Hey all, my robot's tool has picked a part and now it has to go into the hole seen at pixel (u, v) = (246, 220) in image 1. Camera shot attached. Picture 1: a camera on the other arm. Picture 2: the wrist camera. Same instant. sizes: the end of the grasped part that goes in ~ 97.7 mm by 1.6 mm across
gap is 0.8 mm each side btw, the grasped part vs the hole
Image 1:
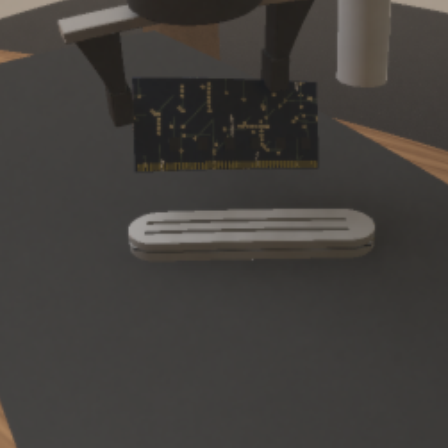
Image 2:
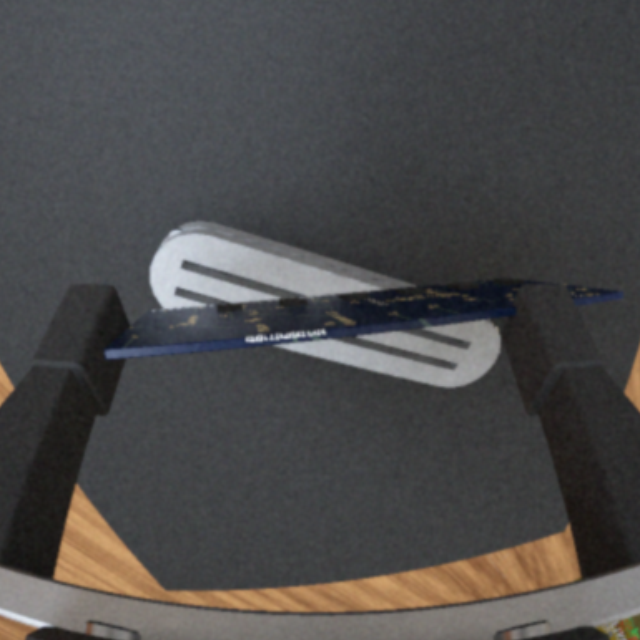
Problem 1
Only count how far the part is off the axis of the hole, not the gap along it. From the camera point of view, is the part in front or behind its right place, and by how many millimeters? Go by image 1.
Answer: Behind, 16 mm
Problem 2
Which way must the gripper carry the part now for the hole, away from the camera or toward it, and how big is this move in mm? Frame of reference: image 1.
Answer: Toward the camera, 16 mm.
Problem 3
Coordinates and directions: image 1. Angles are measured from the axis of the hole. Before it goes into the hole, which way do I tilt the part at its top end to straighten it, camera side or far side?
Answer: Camera side
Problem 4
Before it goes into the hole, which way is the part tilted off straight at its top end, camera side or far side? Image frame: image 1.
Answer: Far side
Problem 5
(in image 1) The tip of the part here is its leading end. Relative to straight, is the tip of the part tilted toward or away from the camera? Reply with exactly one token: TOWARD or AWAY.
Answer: TOWARD
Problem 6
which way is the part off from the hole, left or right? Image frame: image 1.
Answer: left
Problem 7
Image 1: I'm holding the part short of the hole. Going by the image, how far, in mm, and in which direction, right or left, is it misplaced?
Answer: 7 mm, left
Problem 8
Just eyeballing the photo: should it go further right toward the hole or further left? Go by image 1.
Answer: It should go further right.
